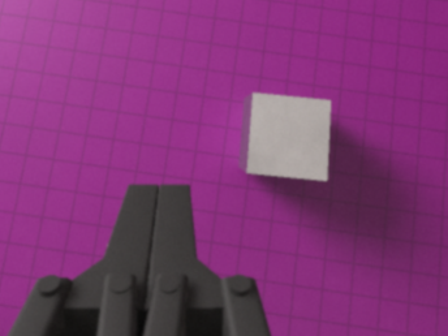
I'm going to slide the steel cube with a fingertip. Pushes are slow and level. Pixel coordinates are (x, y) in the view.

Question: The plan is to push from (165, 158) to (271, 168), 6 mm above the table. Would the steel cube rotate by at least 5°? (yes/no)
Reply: yes
